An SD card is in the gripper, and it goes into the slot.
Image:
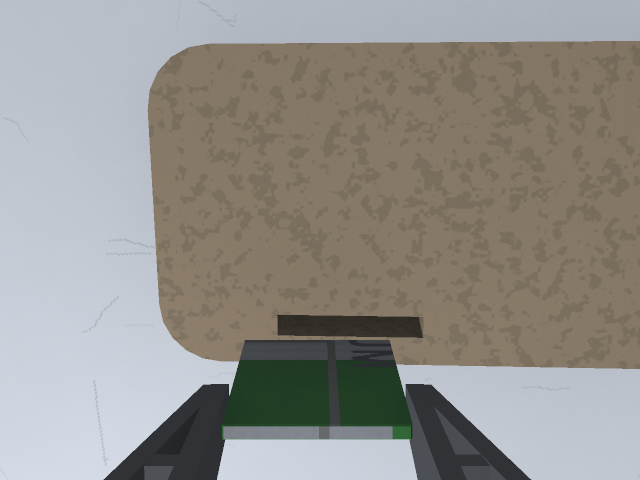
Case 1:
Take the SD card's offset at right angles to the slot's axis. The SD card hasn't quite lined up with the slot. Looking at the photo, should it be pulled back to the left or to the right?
It should be pulled back to the right.

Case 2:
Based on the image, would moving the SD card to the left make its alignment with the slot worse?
Yes

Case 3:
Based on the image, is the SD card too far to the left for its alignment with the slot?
Yes

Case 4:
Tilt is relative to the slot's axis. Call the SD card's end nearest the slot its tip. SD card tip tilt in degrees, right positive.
-3

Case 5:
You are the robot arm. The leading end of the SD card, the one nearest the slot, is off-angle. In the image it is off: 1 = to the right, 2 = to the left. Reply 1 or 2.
2

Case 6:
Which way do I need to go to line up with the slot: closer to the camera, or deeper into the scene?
Closer to the camera.

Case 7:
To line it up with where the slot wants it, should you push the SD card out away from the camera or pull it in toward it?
Pull in

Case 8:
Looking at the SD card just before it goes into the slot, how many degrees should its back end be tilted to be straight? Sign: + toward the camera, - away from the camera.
-2°

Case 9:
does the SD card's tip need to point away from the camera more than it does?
no

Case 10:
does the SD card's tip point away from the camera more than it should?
yes
